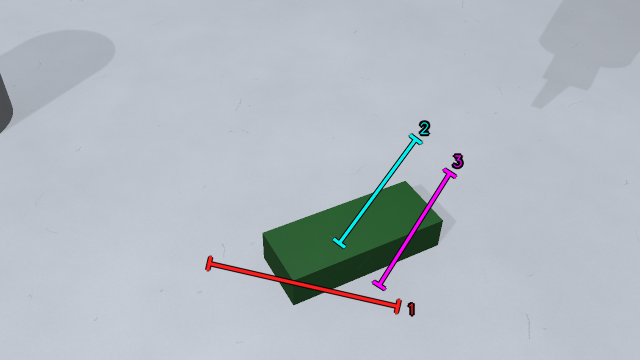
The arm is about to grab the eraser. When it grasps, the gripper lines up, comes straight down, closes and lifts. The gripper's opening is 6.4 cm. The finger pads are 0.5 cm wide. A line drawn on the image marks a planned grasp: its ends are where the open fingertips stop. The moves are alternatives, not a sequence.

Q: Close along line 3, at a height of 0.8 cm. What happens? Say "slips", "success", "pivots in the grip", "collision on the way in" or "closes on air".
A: slips

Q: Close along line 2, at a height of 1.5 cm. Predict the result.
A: The fingers miss it, and close on air.
